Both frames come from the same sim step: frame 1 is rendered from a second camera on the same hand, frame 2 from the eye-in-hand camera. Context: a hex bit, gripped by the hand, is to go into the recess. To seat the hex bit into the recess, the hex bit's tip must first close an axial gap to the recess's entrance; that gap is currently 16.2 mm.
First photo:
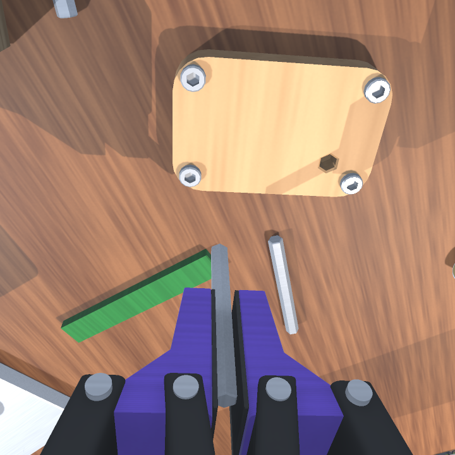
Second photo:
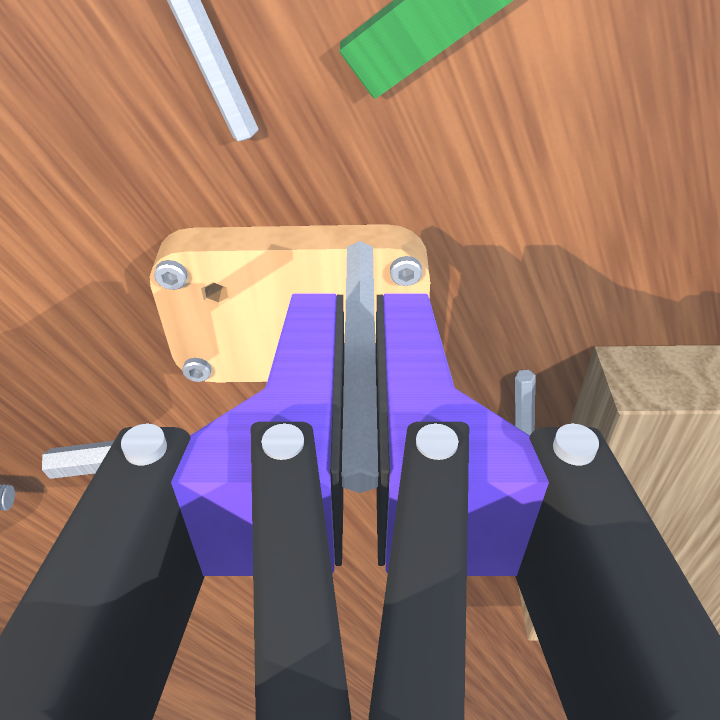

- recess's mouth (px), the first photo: [328, 163]
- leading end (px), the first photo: [219, 250]
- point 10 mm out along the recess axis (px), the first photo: [336, 178]
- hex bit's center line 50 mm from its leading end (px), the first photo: [225, 400]
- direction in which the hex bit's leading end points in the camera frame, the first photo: [-0.04, -0.57, 0.82]
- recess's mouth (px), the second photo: [215, 294]
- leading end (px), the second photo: [359, 252]
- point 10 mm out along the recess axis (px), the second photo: [208, 324]
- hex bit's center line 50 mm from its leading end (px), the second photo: [359, 482]
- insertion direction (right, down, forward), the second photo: [0.00, -0.71, 0.71]
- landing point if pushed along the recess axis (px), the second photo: [359, 203]
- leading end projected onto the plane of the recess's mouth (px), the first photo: [217, 220]
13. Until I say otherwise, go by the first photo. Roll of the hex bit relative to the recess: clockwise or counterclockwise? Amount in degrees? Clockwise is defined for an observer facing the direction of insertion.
clockwise, 1 degree
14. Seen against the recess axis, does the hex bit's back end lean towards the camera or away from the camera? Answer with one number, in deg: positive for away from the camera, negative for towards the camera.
0
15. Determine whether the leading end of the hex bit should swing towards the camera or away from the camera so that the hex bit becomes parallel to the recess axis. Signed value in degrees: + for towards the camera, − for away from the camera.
0
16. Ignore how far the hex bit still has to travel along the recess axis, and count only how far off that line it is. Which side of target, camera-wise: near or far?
Far.
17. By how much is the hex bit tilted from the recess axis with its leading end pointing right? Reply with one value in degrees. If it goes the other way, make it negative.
0
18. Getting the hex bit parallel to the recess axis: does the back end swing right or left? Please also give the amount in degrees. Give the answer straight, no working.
0 degrees
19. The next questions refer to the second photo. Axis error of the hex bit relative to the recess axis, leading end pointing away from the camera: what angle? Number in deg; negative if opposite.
0
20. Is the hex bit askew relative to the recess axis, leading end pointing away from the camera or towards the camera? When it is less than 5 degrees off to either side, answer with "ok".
ok
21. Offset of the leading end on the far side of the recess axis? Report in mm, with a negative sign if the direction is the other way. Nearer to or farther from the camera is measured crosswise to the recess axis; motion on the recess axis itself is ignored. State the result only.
-28.9
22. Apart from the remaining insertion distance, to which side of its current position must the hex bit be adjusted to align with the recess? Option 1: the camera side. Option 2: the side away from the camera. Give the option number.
2
